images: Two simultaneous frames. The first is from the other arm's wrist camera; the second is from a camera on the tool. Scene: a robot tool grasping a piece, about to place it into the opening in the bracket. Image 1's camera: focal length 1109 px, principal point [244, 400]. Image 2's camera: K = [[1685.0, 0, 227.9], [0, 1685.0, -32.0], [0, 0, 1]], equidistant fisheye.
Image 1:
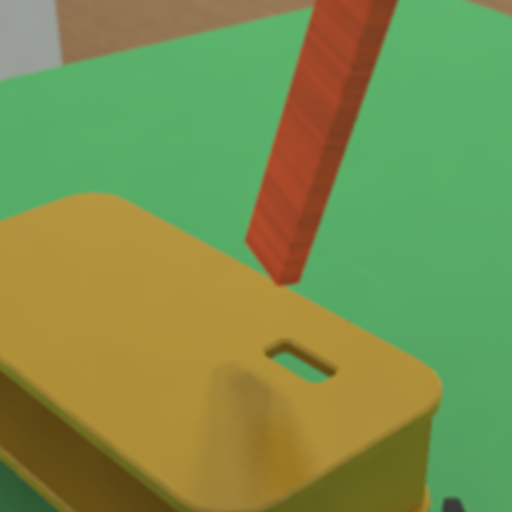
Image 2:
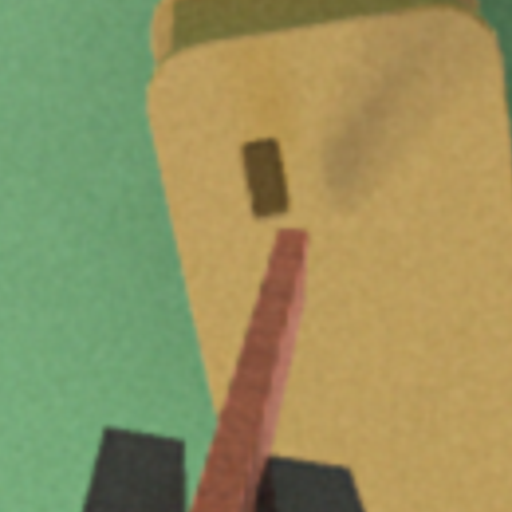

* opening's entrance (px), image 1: [299, 360]
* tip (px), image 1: [271, 261]
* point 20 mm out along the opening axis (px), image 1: [302, 212]
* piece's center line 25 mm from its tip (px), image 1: [332, 70]
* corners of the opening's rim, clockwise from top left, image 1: [261, 350], [285, 338], [339, 369], [315, 383]
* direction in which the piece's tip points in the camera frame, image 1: [-0.23, 0.68, 0.69]
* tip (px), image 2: [290, 269]
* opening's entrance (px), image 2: [266, 180]
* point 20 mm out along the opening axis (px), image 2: [274, 280]
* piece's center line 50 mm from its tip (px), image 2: [237, 468]
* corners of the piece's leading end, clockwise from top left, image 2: [277, 227], [309, 230], [303, 310], [272, 307]
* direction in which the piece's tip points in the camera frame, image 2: [0.11, -0.13, 0.99]
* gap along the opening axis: 13 mm
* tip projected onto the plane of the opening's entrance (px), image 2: [284, 205]
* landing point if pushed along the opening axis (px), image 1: [271, 352]

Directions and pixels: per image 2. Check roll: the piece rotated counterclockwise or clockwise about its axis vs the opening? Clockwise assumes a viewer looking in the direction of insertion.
clockwise

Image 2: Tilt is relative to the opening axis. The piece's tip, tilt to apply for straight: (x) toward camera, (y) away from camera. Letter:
x

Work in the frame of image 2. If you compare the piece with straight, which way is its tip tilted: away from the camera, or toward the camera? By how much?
Away from the camera, 16 degrees

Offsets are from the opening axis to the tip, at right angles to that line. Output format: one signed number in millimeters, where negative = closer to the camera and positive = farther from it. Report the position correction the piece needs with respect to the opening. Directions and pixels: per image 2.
-3

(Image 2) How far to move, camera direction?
3 mm toward the camera.
